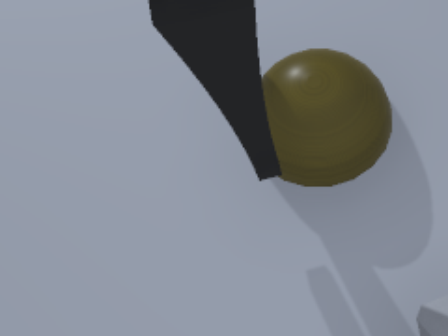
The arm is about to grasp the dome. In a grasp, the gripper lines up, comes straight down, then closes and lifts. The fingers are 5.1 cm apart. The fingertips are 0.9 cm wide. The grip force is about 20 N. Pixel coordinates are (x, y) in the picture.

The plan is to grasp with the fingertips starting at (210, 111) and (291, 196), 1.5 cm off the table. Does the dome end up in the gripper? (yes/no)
no
